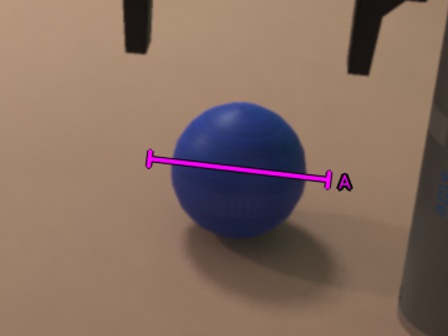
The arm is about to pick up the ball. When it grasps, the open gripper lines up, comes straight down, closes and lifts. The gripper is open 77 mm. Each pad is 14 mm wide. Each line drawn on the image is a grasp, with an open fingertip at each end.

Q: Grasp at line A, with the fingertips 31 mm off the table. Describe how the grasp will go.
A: It's held firmly, and lifts cleanly.
